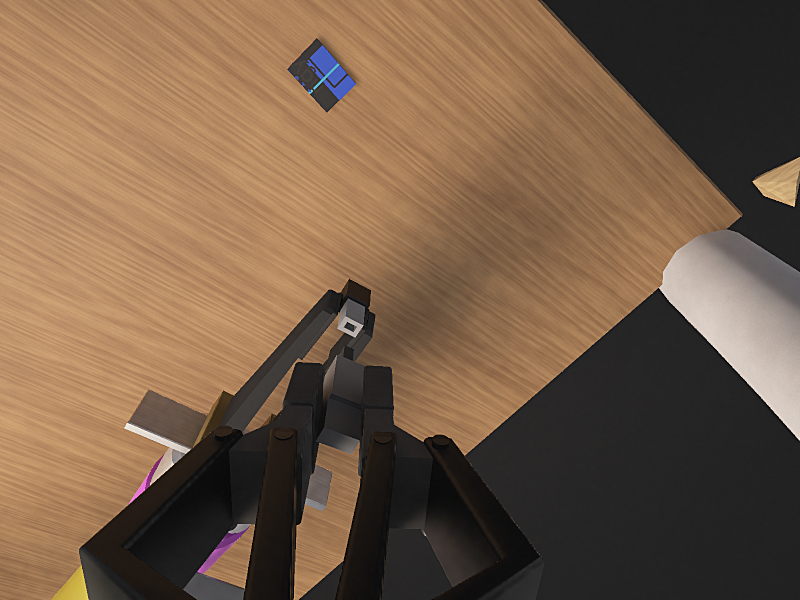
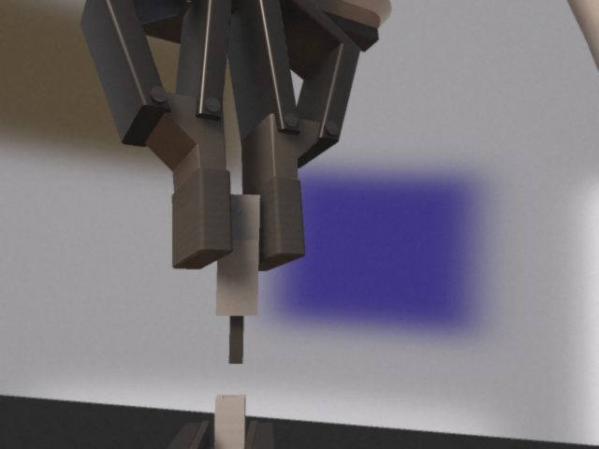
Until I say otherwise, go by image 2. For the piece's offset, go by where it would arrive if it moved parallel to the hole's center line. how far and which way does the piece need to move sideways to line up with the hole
1.4 mm left

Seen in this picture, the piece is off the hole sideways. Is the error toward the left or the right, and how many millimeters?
Toward the right, 1.4 mm

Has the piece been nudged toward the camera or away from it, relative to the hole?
Toward it

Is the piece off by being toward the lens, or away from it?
Toward the lens, 3.7 mm.
